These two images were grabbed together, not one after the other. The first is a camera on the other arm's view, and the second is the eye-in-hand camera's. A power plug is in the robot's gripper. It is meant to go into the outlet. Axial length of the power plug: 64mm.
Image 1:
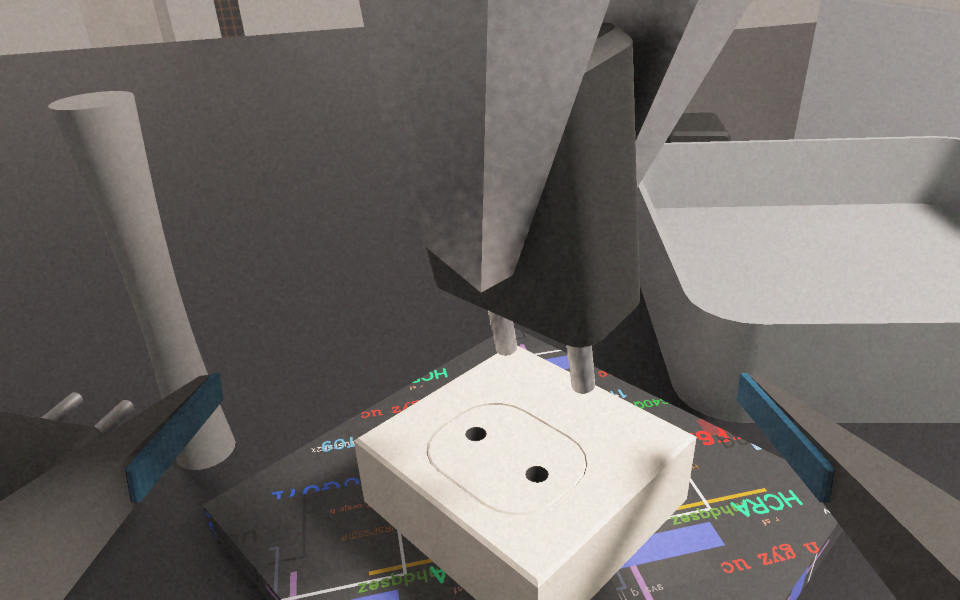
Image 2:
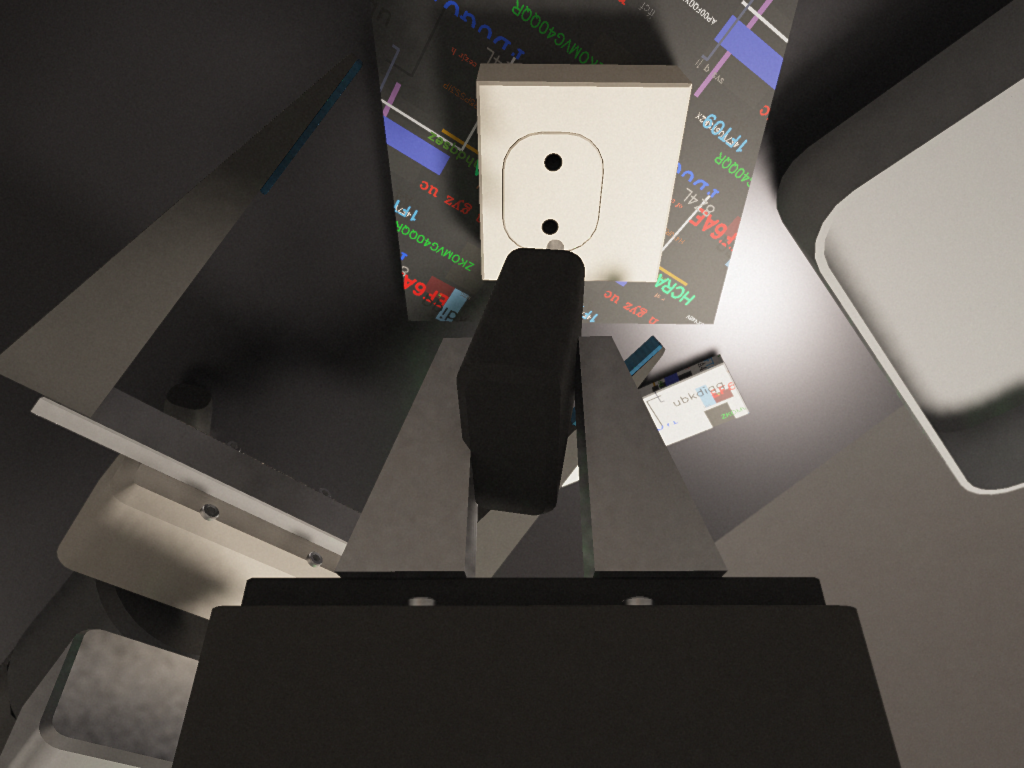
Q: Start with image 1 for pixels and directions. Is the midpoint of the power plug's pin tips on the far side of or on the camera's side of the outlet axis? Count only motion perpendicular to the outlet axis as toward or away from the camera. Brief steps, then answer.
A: Image 1: leading end at (543, 367), outlet at (505, 453)
Image 2: leading end at (555, 280), outlet at (551, 195)
Let g be the gap along the axis, d the offset away from image 1's camera, and s the offset to the right in image 1
s ≈ 8.2 mm
In image 1 it looks 16.0 mm out along the axis: 0.73 g + 0.68 d - 0.02 s = 16.0
In image 2 it looks 20.9 mm out along the axis: 0.38 g - 0.53 d + 0.76 s = 20.9
Solving: g = 28.7 mm, d = -7.1 mm
Final answer: Camera's side
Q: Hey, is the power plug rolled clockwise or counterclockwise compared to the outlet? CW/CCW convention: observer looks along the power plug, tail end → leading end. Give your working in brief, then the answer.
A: Across its leading end, its midline runs from (499, 346) to (592, 391)
Matched to the outlet, that would run from (500, 345) to (591, 392)
So it's rolled about 2° counterclockwise
Final answer: Counterclockwise
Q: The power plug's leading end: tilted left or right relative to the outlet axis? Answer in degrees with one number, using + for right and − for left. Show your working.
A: Leading end at (543, 367)
20 mm back along its center line: (531, 285)
If it were straight, that would be at (544, 277)
The difference has a component of 13.4 px left
At about 5.64 px/mm, that's 13.4 / 5.64 = 2.4 mm
Its tail end leans asin(2.4 / 20) = 7° that way, so its leading end points right
Final answer: 7
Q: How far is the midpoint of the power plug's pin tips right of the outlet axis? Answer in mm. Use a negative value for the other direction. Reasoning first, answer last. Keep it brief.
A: Leading end at (543, 367), outlet at (505, 453)
Gap along the axis ≈ 28.8 mm
Pushed straight in, it lands at (542, 476)
Its miss has a component of 37.2 px right
Scale that way ≈ 4.54 px/mm
Offset = 37.2 / 4.54 = 8.2 mm
Final answer: 8.2
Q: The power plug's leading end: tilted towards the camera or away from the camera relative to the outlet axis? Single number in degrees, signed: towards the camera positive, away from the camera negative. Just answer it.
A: -7
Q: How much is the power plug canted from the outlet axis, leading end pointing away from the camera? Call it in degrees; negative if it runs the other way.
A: 7
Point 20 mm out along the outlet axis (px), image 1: (503, 382)
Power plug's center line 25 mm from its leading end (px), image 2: (540, 333)
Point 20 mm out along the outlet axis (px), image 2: (554, 226)
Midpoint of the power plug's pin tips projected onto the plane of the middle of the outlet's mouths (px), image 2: (551, 231)
